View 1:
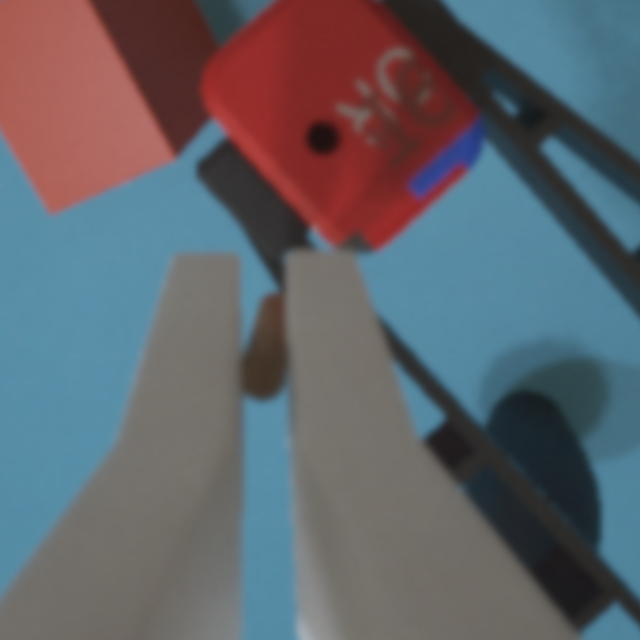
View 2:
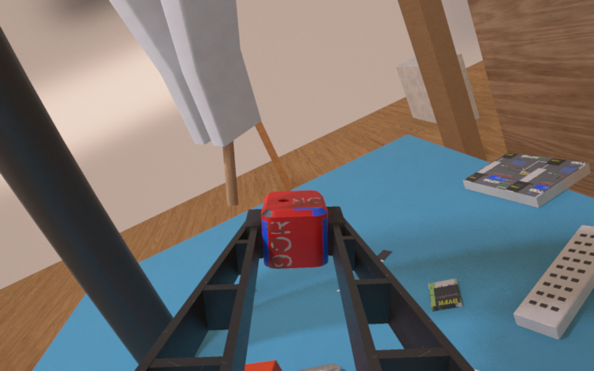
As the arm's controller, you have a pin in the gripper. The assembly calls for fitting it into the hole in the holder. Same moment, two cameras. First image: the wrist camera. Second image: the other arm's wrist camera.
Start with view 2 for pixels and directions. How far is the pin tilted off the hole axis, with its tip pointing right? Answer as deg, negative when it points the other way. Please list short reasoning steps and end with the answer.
Tip at (233, 204)
20 mm back along its center line: (228, 155)
If it were straight, that would be at (229, 155)
The difference has a component of 0.5 px left
At about 2.59 px/mm, that's 0.5 / 2.59 = 0.2 mm
Its tail end leans asin(0.2 / 20) = 1° that way, so its tip points right
Final answer: +1
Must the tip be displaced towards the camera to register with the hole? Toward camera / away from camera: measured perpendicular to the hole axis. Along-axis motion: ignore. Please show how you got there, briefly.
Tip at (233, 204), hole at (283, 200)
Gap along the axis ≈ 2.5 mm
Pushed straight in, it lands at (233, 210)
Its miss has a component of 7.0 px towards the camera
Scale that way ≈ 0.67 px/mm
Offset = 7.0 / 0.67 = 10.4 mm
Final answer: no
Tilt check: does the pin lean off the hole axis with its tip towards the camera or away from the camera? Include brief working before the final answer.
If it were straight, the pin would be seen about 74° from end-on
It's seen about 77° from end-on
Its tail end leans 77 - 74 = 3° away from the camera, so its tip points towards the camera
Final answer: towards
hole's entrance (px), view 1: (323, 137)
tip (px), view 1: (274, 308)
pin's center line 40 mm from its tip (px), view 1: (263, 373)
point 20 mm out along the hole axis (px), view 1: (335, 137)
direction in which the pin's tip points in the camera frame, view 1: [0.04, -0.03, 1.00]
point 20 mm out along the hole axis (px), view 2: (281, 155)
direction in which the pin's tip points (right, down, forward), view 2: [0.05, 0.98, 0.19]
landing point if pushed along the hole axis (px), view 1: (274, 305)
